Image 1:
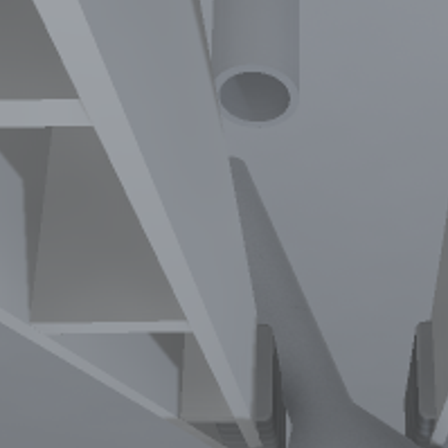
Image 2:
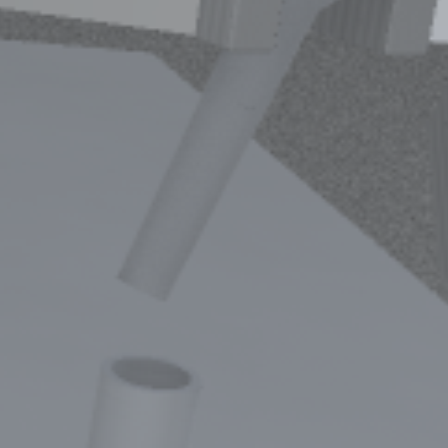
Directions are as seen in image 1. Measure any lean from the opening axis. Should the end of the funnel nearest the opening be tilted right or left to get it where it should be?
right

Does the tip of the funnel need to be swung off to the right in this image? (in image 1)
Yes.

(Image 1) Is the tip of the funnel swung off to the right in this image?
No.

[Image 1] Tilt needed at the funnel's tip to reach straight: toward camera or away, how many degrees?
Toward, 4.2°

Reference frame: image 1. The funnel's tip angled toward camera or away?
away

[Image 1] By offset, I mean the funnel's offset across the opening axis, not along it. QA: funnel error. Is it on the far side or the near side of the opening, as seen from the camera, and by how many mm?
Far side, 1.8 mm

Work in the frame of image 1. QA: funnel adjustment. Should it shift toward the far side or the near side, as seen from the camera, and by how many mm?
Near side, 1.8 mm

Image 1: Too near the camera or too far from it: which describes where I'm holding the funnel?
Too far from it.

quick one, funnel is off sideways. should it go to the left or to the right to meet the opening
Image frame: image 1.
to the right

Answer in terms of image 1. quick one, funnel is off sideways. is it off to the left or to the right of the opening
to the left
